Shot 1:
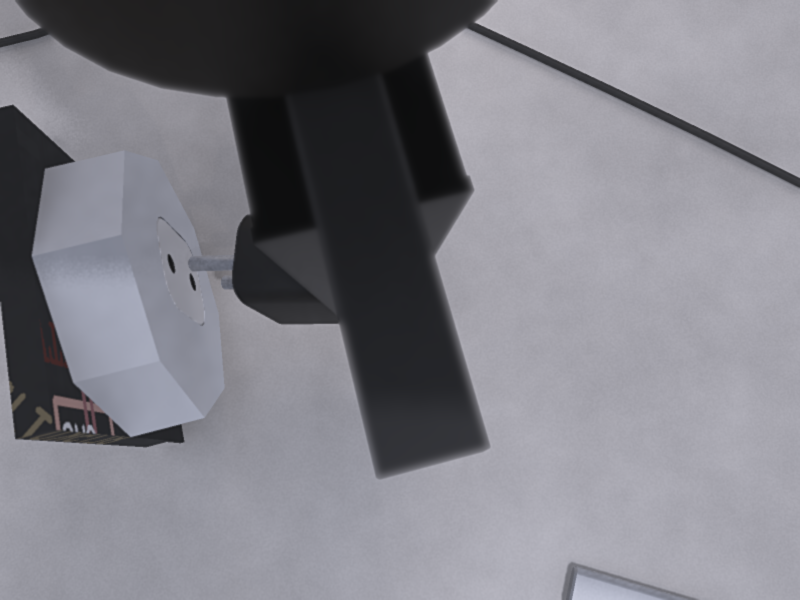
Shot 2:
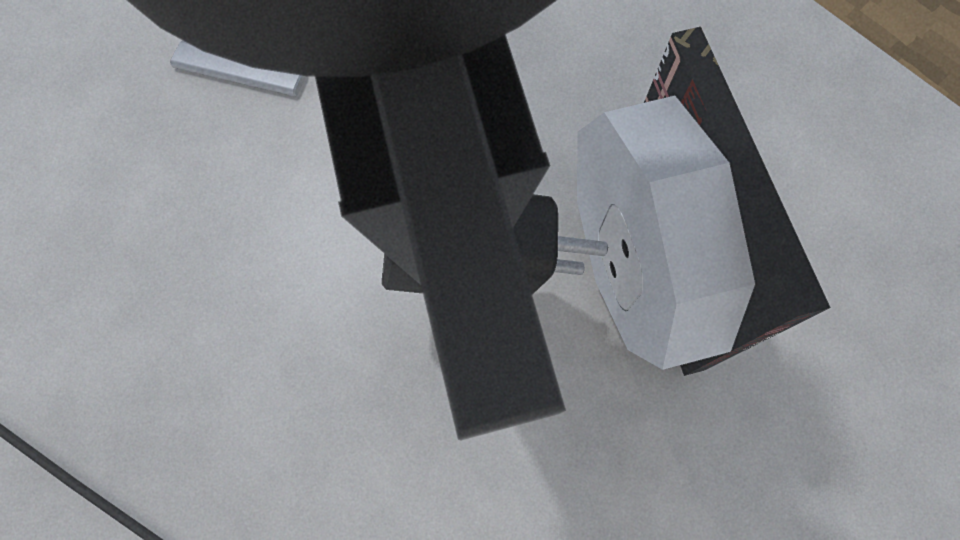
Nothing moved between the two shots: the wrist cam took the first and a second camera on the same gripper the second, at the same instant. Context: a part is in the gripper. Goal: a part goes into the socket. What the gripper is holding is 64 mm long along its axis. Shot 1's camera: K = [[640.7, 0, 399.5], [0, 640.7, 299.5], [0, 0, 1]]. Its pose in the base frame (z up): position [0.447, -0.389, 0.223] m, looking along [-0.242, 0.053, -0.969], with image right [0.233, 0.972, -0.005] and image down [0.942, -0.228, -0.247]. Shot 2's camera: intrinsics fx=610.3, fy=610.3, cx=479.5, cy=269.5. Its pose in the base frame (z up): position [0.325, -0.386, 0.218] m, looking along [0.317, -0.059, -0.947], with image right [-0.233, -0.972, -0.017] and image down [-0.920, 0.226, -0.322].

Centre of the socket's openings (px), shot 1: (182,273)
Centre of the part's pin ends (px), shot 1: (208,273)
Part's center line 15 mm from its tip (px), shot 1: (254,272)
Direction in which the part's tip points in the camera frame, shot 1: [-0.97, 0.01, 0.23]
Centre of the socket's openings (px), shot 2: (618,259)
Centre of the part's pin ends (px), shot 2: (593,259)
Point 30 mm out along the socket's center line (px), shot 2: (525,283)
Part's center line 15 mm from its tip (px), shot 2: (547,254)
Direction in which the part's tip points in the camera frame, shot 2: [0.98, 0.11, 0.18]
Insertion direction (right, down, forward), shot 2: [0.97, -0.24, 0.07]
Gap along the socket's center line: 7.4 mm
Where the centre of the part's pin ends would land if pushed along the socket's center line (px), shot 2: (616,253)
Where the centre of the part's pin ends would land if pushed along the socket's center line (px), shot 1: (183,279)
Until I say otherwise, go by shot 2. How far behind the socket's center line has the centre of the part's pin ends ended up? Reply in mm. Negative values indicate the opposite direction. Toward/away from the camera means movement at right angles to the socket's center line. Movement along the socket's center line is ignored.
0.5
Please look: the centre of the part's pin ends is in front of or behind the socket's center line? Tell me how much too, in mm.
0.5 mm behind
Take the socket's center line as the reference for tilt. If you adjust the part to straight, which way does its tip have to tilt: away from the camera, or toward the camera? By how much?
Toward the camera, 7.8 degrees
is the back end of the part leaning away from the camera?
no
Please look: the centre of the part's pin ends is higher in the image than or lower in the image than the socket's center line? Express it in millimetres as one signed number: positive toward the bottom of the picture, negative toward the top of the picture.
-2.0
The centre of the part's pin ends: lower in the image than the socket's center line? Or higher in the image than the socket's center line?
Higher
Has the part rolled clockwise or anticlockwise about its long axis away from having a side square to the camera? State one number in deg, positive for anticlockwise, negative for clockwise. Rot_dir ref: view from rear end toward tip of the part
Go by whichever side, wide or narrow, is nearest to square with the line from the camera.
21.0
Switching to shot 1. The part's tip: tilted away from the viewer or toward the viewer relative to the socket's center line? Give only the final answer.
Away
